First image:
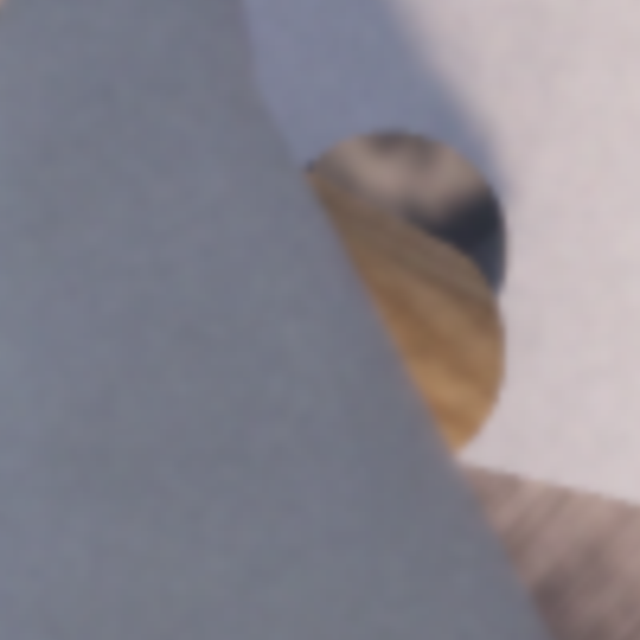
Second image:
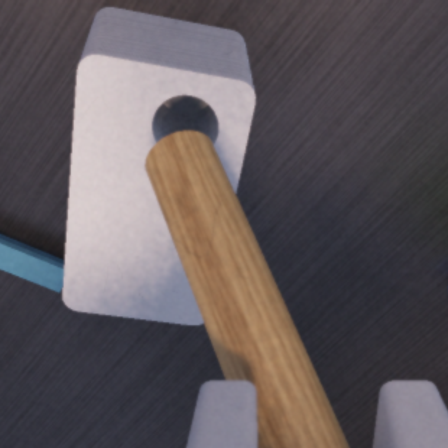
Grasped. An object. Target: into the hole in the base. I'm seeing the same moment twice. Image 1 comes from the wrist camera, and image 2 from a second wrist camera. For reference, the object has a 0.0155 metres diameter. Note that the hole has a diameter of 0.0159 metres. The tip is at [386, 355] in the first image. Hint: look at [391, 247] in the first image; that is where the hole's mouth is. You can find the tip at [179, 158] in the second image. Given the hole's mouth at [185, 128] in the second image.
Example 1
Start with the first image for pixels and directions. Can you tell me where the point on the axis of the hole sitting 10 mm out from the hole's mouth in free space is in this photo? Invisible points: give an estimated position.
[381, 282]
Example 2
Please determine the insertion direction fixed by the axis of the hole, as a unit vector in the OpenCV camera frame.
[0.07, -0.08, 0.99]
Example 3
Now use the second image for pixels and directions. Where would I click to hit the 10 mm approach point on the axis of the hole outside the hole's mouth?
[185, 145]
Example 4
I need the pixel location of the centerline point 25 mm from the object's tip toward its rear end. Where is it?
[217, 248]
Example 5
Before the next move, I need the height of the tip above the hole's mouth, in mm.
20.9
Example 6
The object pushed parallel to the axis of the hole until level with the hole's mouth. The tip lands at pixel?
[180, 120]
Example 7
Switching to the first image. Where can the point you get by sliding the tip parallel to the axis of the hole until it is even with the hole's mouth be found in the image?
[407, 275]
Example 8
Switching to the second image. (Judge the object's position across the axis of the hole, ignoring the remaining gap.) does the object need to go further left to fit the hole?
no
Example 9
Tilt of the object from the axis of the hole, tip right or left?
left
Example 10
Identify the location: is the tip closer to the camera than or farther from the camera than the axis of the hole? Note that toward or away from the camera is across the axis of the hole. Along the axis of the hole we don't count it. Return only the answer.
closer
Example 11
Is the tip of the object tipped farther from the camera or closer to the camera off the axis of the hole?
closer
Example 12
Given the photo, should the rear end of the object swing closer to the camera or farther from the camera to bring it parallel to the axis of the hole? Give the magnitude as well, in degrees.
21° closer
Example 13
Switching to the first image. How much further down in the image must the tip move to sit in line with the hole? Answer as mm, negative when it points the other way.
-1.9
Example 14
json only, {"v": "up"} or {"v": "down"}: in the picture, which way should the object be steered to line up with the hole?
{"v": "up"}
